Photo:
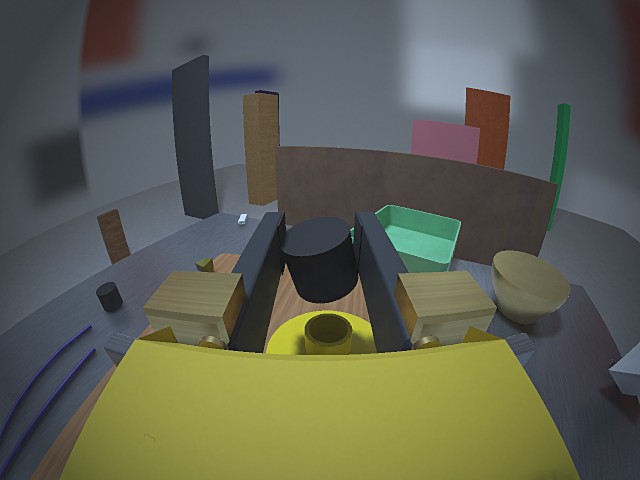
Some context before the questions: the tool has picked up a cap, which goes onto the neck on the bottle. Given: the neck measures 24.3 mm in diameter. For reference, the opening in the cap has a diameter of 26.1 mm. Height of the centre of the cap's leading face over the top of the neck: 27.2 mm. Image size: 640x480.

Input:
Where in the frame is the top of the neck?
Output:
[328, 328]
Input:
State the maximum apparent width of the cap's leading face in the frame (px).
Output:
64 px
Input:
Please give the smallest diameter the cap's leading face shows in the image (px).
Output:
41 px
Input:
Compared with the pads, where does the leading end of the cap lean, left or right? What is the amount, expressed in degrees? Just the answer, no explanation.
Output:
Right, 13°
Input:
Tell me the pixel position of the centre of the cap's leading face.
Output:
[326, 280]
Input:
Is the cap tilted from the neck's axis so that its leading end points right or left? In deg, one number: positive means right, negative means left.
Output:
+13
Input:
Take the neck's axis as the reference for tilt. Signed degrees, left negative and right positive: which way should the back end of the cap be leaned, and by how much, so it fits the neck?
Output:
+13°
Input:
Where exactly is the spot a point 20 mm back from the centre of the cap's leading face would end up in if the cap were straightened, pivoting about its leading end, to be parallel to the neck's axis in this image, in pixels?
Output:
[327, 240]
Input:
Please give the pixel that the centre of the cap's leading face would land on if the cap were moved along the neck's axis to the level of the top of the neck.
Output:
[326, 323]
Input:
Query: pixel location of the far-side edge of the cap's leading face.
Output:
[326, 261]
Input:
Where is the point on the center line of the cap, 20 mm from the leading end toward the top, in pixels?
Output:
[316, 244]
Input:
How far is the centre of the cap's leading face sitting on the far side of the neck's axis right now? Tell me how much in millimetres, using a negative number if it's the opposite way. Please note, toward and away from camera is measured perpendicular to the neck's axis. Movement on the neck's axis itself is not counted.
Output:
+3.6
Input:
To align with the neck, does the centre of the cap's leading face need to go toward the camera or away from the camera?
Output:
Toward
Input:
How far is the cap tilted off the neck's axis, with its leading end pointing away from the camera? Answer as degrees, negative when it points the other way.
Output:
+7
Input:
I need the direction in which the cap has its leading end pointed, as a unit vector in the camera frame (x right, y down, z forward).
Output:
[0.22, 0.83, 0.51]
